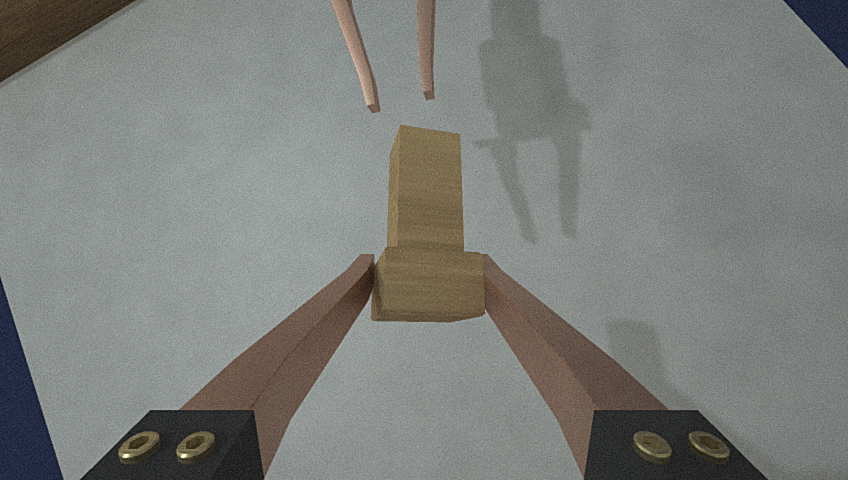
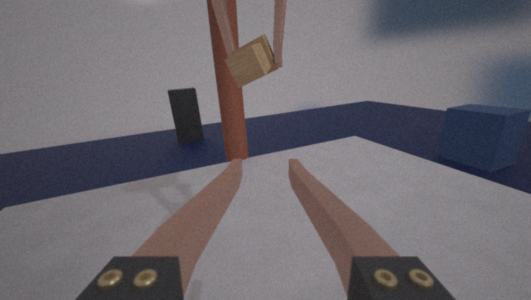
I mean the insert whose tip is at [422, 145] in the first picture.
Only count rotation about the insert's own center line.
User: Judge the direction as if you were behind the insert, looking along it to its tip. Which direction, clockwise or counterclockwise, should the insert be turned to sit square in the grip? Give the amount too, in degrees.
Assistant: 14 deg counterclockwise
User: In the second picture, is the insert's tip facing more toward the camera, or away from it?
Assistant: Toward
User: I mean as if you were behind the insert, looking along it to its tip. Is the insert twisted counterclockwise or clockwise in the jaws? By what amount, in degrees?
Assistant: 14 deg clockwise
